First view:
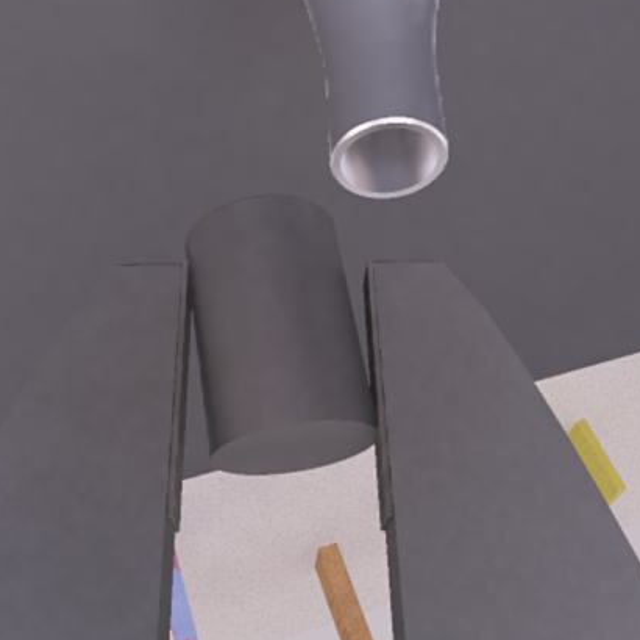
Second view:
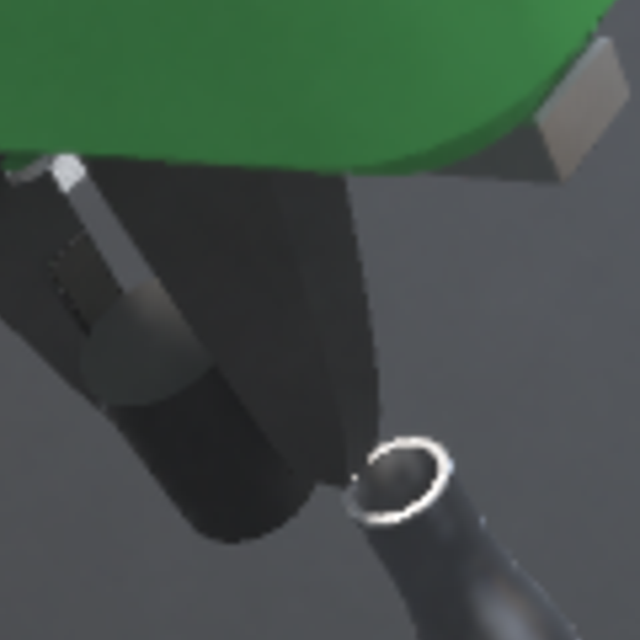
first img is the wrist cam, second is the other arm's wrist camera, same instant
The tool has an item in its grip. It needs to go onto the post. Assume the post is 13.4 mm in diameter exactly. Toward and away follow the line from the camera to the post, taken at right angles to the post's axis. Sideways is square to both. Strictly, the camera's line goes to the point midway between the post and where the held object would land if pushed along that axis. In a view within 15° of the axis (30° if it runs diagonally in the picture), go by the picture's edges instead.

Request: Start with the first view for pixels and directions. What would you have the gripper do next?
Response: Tilt the item's rear end 8 degrees to the left and 5 degrees toward the viewer, pivoting on its leading end. Move the item 15.4 mm to the right and 6.7 mm toward the viewer. Then push it straight on.
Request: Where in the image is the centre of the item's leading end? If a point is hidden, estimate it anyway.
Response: (259, 237)
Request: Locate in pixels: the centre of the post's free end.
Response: (389, 162)
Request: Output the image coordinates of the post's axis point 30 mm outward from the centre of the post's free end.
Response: (413, 404)
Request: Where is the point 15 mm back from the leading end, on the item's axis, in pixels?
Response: (278, 351)
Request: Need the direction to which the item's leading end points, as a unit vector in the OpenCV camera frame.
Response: [-0.15, -0.90, 0.42]
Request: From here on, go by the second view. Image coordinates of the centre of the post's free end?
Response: (395, 479)
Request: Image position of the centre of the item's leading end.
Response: (250, 479)
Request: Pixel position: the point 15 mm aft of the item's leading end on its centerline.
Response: (199, 403)
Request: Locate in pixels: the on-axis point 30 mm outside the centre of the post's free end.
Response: (285, 291)
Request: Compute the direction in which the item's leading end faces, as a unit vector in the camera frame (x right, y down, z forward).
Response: [0.22, 0.61, 0.76]
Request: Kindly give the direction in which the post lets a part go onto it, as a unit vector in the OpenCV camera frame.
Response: [0.31, 0.70, 0.65]
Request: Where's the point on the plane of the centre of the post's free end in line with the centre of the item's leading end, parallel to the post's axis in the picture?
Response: (267, 505)
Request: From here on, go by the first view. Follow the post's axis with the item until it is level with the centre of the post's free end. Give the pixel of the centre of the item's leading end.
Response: (260, 206)
